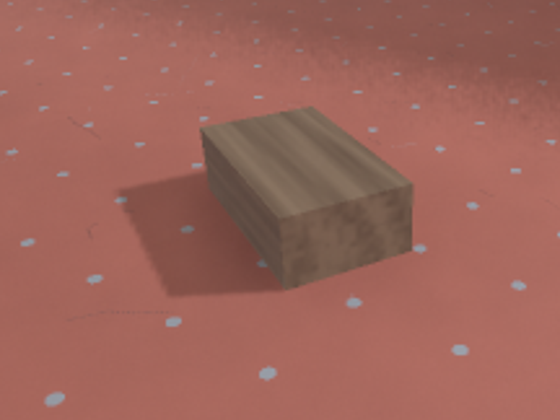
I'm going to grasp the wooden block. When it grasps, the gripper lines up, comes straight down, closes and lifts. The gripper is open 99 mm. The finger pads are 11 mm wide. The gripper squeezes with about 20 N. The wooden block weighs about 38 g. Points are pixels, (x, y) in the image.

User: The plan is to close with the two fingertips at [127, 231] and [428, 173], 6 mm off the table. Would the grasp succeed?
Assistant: Yes.
